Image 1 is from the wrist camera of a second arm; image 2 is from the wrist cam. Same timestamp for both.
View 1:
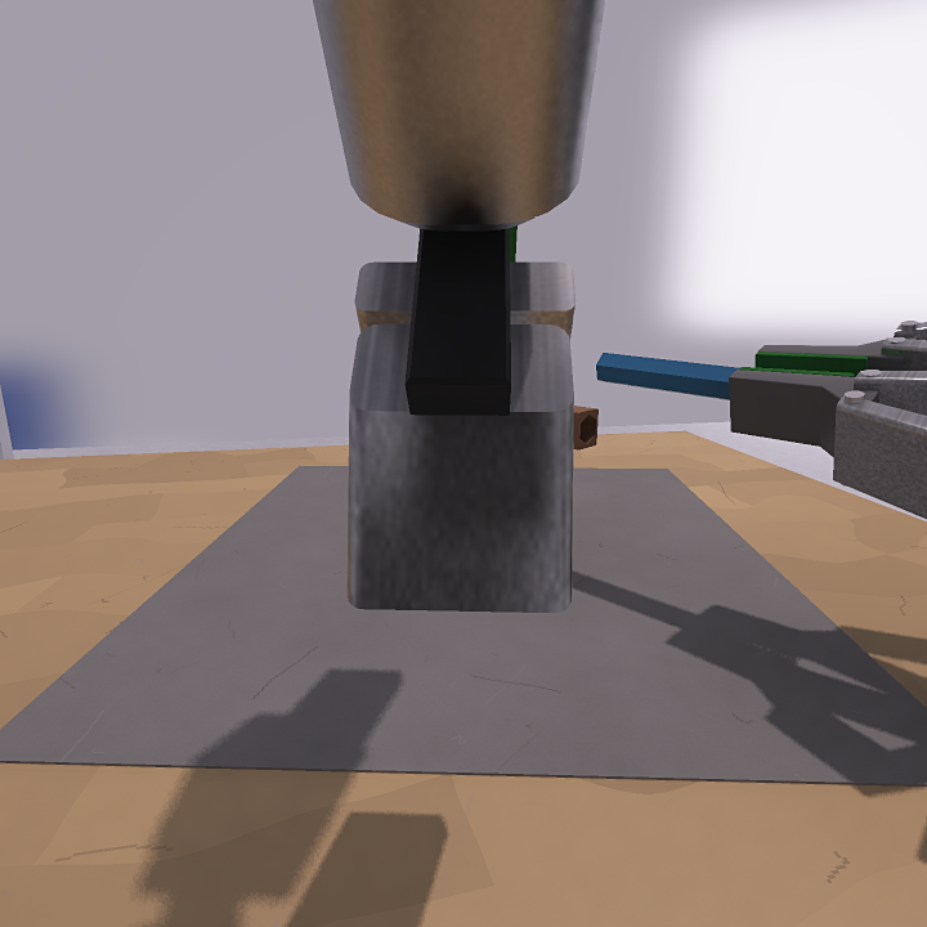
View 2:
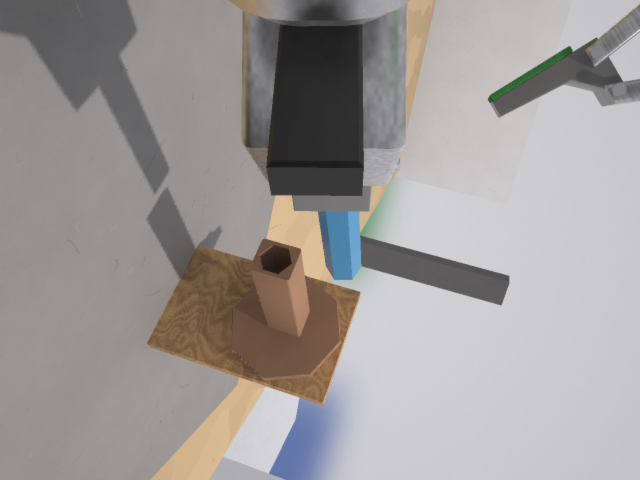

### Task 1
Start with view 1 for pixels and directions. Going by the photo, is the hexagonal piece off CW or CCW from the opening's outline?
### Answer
It's off 17° CCW.
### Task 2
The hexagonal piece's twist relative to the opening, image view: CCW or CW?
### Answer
CCW
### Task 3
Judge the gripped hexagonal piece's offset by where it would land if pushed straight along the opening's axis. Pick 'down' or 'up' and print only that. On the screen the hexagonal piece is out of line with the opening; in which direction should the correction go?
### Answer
down
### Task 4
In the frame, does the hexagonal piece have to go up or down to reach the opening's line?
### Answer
It has to go down in the frame.
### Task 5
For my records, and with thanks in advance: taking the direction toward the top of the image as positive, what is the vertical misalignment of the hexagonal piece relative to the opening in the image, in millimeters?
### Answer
+25.5 mm
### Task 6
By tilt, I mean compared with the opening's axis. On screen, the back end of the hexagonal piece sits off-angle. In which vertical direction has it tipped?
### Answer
Down
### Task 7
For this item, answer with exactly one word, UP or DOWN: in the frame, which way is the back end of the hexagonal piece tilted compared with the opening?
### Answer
DOWN
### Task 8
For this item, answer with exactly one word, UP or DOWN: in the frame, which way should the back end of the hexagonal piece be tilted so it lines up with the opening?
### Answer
UP
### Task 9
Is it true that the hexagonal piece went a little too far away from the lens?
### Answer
No
